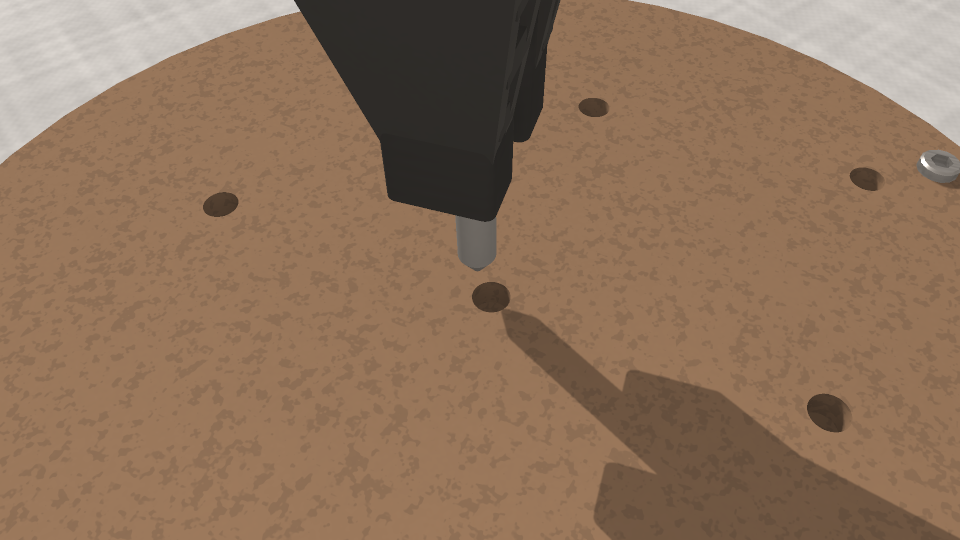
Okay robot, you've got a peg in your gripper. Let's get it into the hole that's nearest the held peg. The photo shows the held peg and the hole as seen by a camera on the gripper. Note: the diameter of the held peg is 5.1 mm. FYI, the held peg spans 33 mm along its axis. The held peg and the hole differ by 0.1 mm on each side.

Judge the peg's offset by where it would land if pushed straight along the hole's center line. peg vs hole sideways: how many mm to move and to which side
1.9 mm, right
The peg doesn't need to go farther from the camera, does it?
No, it doesn't.
